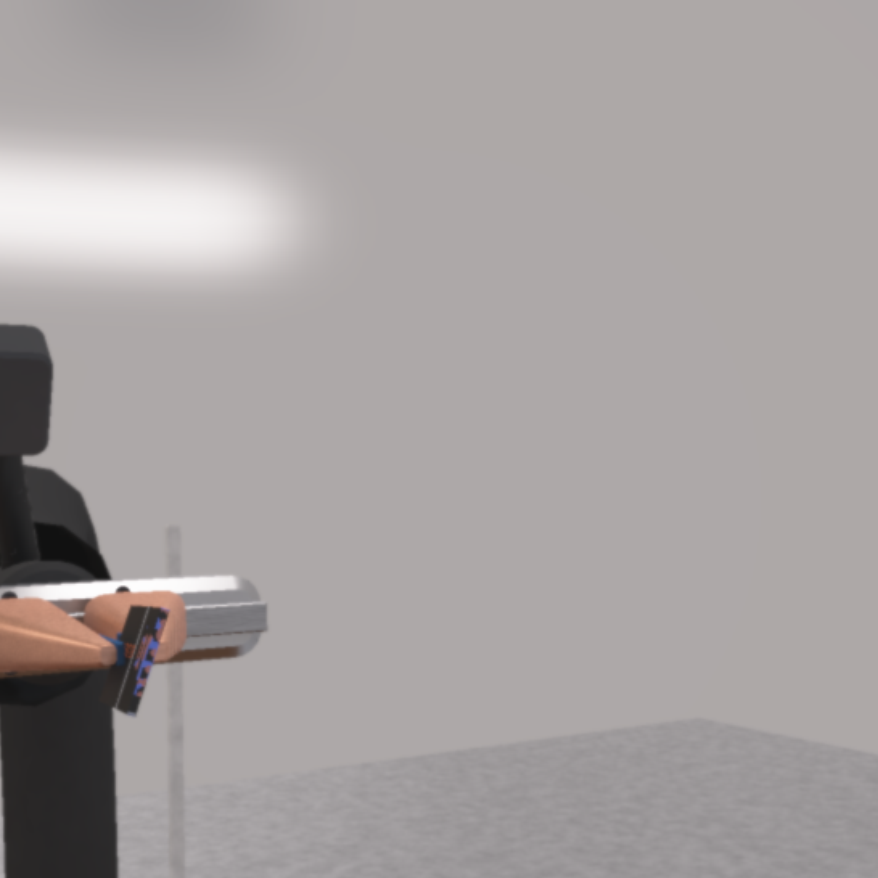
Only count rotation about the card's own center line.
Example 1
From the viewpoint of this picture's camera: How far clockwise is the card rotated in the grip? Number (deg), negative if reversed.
20
